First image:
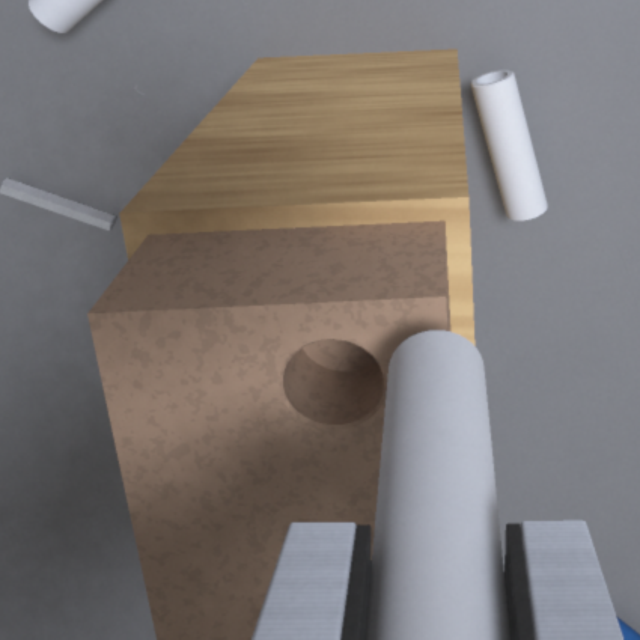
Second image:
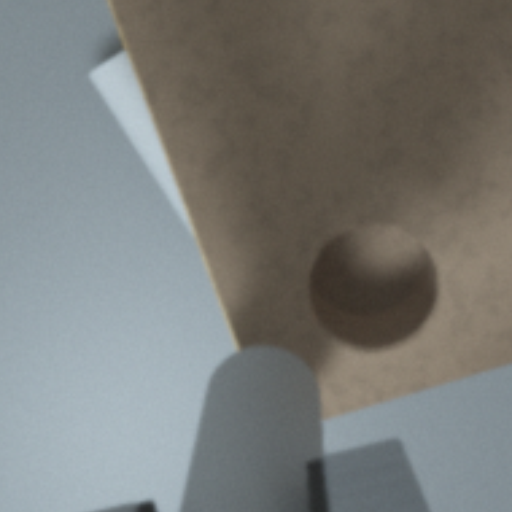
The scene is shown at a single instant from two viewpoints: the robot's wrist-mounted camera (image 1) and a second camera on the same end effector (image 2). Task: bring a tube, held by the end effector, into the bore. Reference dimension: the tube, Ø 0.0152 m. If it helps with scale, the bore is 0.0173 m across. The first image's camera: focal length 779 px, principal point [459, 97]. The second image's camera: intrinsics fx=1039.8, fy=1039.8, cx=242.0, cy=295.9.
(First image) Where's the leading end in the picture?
[436, 371]

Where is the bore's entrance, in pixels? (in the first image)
[333, 385]

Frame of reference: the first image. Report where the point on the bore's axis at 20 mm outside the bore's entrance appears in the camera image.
[315, 474]

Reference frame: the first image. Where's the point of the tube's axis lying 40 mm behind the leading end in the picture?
[437, 603]

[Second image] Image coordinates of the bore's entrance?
[373, 288]

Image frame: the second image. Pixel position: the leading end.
[263, 400]

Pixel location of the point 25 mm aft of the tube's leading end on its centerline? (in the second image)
[256, 490]

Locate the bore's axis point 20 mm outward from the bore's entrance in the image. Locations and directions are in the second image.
[387, 337]

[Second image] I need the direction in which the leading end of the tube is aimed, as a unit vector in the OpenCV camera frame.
[0.05, -0.29, 0.96]

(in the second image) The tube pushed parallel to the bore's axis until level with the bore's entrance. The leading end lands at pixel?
[264, 378]

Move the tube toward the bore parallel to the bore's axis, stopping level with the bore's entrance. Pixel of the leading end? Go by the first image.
[436, 341]

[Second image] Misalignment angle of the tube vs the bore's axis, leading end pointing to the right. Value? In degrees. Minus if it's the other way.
1

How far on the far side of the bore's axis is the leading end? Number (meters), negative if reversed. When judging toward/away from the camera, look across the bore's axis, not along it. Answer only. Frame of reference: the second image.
0.0116

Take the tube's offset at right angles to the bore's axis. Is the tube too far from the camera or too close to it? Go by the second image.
Too far from the camera, by 11.6 mm.

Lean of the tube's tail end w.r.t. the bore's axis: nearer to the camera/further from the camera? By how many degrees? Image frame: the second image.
0°
